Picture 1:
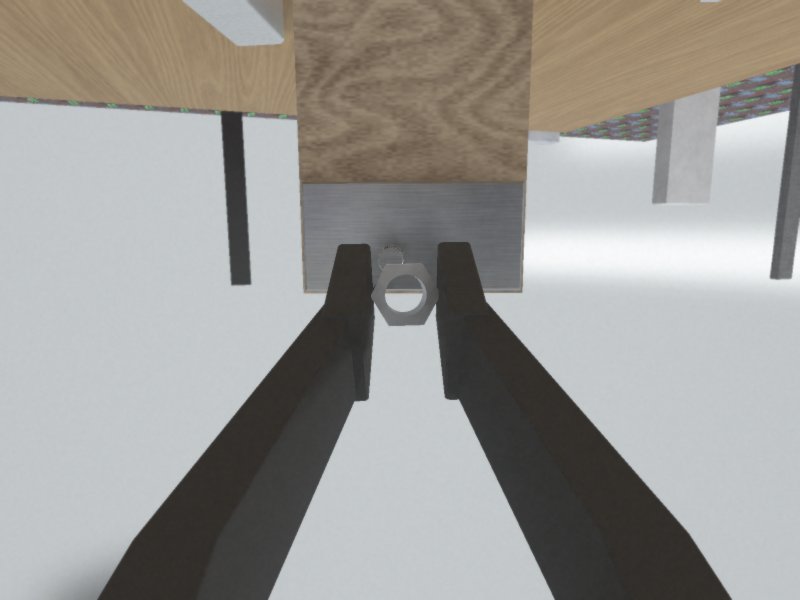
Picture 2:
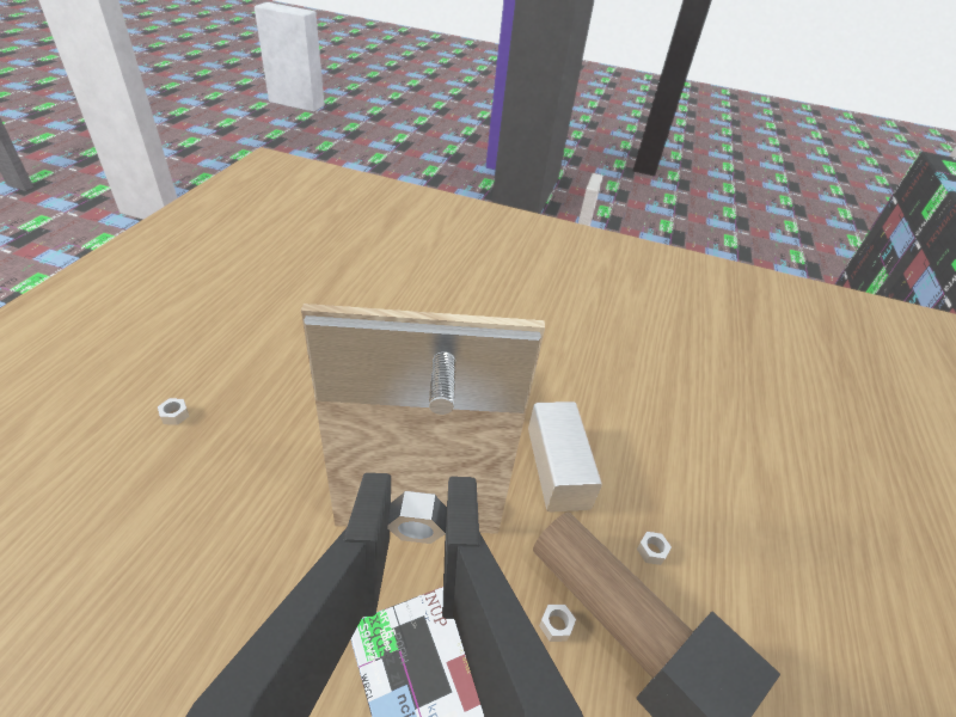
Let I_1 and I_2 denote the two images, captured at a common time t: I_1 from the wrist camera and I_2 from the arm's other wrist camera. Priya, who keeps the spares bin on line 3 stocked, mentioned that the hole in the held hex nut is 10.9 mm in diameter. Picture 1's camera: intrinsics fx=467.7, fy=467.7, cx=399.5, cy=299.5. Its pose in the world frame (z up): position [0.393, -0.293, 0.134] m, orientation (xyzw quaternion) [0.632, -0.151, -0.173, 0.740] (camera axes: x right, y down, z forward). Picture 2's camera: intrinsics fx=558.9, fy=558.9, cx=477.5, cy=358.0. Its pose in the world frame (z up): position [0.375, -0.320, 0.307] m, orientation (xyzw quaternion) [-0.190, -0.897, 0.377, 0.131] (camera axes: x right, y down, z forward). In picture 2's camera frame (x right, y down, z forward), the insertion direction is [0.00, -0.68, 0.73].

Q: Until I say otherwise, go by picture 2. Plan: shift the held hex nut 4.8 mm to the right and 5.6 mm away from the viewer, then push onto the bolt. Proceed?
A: No. Tilt the held hex nut's back end 5° to the right and 3° toward the viewer, pivoting on its leading end. Then make that move, and guide it straight on.
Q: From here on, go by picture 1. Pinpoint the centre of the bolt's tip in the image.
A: x=390, y=260
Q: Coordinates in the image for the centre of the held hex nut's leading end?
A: x=403, y=292
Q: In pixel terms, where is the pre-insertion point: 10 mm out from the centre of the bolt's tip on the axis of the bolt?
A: x=389, y=262
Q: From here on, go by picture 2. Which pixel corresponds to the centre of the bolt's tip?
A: x=441, y=406
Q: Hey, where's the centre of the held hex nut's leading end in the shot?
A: x=420, y=505
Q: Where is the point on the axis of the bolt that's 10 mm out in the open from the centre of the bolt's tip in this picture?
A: x=440, y=426
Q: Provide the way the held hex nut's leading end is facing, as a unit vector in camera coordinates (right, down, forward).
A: [0.09, -0.72, 0.69]
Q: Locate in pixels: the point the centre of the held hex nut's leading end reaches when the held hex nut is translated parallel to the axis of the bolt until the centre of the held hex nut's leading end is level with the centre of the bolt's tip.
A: x=429, y=396
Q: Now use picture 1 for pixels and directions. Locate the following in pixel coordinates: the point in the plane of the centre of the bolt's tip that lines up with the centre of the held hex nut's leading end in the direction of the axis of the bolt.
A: x=403, y=275
